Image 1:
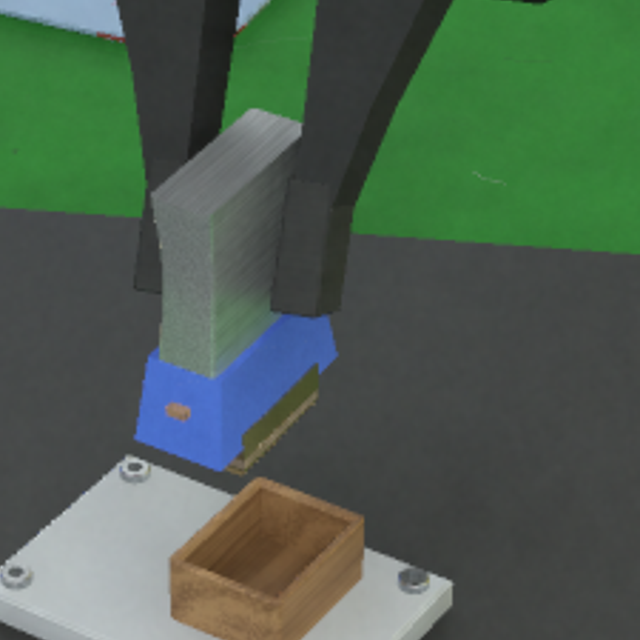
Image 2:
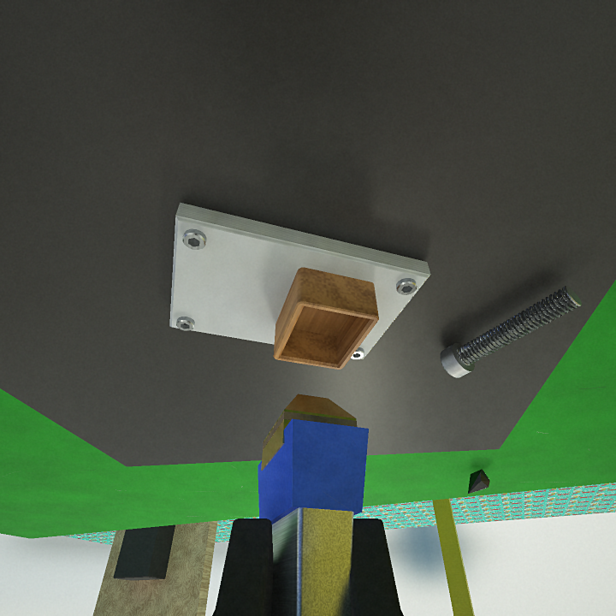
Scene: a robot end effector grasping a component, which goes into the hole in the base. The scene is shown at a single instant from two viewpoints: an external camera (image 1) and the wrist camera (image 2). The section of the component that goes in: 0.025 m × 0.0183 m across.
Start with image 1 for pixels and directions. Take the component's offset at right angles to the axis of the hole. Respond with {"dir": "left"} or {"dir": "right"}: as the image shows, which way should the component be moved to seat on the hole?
{"dir": "right"}
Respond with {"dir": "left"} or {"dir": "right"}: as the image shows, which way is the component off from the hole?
{"dir": "left"}
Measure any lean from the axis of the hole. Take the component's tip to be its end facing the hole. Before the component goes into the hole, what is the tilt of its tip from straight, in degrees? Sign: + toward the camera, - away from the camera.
-2°
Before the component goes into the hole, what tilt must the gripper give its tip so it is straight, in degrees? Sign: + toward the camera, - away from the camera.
+2°
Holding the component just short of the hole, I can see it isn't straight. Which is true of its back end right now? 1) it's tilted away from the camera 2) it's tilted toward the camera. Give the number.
2
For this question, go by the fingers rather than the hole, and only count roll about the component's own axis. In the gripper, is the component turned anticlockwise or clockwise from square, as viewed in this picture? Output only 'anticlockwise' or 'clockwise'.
clockwise
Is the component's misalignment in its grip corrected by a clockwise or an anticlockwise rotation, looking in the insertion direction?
Anticlockwise
